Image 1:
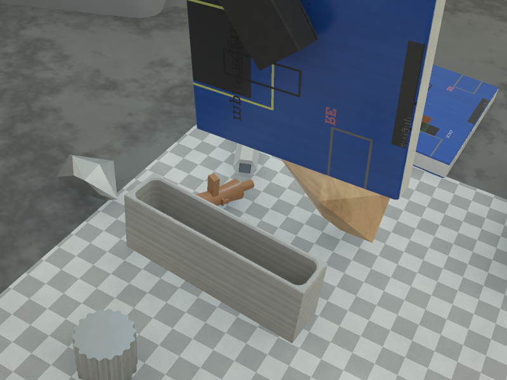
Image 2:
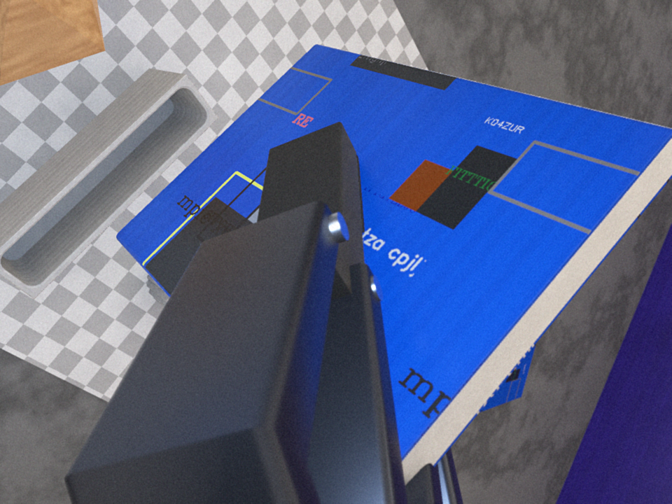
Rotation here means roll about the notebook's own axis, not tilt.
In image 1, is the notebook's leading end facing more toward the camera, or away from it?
away
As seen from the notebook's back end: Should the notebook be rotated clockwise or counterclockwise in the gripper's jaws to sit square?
clockwise
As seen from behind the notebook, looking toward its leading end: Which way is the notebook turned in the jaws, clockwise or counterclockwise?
counterclockwise
